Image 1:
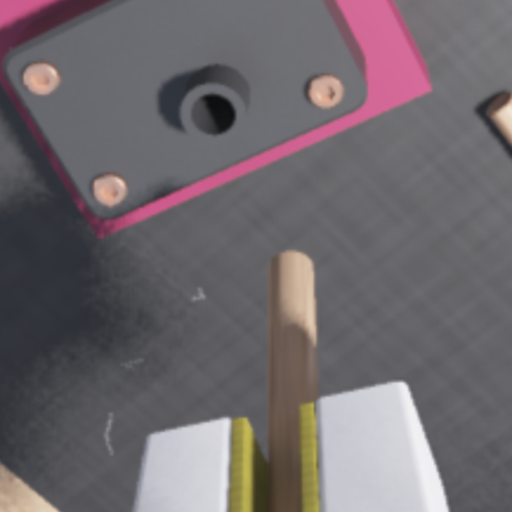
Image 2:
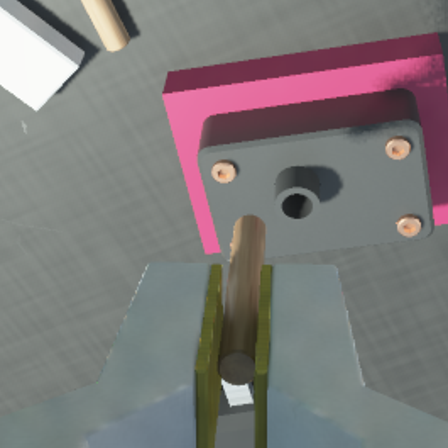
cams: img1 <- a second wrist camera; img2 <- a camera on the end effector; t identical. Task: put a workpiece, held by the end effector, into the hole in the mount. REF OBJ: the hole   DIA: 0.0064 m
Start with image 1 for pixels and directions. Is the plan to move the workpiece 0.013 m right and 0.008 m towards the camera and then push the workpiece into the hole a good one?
No. That move goes the wrong way. Tilt the workpiece's back end 4 degrees left and 11 degrees towards the camera, pivoting on its tip. Move the workpiece 0.013 m left and 0.008 m towards the camera. Then slide it straight in.
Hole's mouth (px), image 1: (213, 114)
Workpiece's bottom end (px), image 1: (290, 266)
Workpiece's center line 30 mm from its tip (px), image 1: (294, 464)
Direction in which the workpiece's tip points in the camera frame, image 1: [0.00, -0.53, 0.85]
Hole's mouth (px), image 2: (297, 206)
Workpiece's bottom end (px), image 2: (250, 228)
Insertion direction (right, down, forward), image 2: [0.02, -0.46, 0.89]
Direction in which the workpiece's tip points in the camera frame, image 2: [0.01, -0.27, 0.96]
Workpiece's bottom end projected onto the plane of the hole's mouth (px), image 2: (256, 151)
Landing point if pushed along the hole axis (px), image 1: (296, 181)
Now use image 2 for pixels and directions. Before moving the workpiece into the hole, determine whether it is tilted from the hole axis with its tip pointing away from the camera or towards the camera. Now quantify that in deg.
Away, 12 degrees
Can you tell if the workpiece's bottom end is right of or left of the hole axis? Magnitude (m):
Left, 0.009 m
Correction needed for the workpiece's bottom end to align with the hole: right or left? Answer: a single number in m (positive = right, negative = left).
0.009
